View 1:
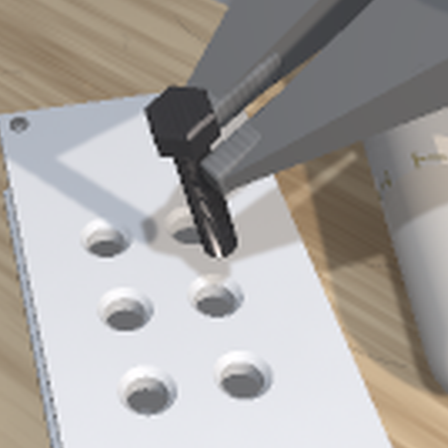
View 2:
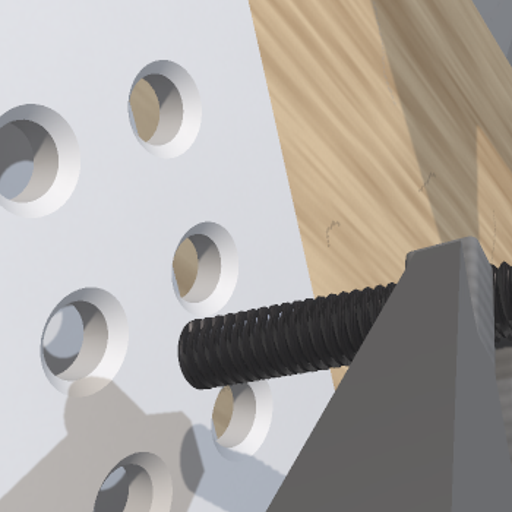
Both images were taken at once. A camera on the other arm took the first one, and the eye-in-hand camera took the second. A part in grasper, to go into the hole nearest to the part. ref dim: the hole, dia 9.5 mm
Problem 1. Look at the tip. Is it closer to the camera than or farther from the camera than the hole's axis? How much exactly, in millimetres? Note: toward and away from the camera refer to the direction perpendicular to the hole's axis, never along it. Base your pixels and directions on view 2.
0.0 mm
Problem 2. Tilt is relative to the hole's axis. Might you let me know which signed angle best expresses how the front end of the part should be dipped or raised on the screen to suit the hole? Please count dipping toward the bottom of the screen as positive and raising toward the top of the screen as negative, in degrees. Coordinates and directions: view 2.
-14°
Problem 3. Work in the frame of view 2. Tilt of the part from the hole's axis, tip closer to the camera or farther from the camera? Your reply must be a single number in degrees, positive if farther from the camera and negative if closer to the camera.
-9
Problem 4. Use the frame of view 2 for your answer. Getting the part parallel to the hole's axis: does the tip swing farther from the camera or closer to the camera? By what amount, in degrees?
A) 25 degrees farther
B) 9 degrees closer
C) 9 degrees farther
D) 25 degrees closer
C
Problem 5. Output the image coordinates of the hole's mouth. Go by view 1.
(215, 295)
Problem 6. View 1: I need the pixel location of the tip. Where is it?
(220, 243)
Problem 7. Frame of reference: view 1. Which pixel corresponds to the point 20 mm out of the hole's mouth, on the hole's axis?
(220, 237)
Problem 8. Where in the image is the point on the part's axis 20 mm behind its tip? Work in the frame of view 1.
(204, 193)
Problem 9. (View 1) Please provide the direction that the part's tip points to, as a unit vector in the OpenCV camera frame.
[0.28, 0.58, 0.77]
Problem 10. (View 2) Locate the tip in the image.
(196, 354)
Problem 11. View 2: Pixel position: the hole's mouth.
(86, 341)
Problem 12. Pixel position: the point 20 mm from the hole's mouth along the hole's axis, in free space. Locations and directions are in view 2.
(213, 355)
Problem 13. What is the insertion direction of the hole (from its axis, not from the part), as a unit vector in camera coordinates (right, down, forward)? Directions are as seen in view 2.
[-0.88, 0.01, 0.48]
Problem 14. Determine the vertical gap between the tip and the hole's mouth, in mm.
17.7
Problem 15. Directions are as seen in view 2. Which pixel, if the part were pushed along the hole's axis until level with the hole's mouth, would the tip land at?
(86, 342)
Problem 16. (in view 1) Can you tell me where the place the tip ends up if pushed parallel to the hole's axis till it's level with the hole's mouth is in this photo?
(215, 295)
